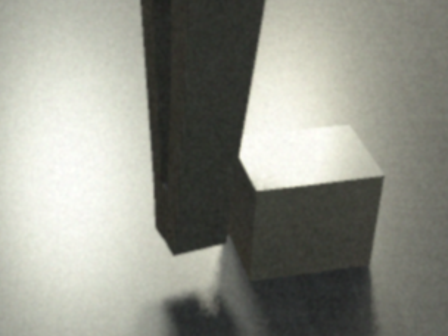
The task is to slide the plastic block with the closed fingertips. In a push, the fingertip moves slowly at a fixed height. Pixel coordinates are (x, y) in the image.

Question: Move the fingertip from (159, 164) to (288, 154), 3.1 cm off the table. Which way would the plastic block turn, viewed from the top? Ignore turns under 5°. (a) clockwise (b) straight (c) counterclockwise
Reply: a
